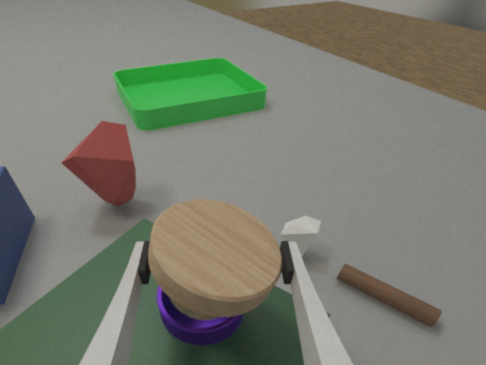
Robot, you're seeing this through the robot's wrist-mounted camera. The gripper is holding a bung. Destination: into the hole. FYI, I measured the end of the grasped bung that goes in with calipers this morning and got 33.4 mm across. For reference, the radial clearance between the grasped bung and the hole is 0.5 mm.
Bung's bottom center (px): (201, 289)
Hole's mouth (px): (201, 291)
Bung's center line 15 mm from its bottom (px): (210, 267)
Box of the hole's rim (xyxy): [161, 260, 241, 327]
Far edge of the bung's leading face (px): (199, 263)
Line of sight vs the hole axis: 35°
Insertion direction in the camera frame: [0.00, 0.68, 0.73]
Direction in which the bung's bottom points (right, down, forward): [-0.26, 0.66, 0.71]
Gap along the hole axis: 4 mm
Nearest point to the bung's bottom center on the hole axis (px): (201, 286)
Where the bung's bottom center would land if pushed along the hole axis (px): (201, 295)
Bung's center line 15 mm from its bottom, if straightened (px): (199, 266)
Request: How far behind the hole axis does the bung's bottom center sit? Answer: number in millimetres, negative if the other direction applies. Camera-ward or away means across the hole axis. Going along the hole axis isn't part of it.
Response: -2
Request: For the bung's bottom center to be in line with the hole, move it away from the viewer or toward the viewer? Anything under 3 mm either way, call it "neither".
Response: neither
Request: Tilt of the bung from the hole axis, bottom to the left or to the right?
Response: Left
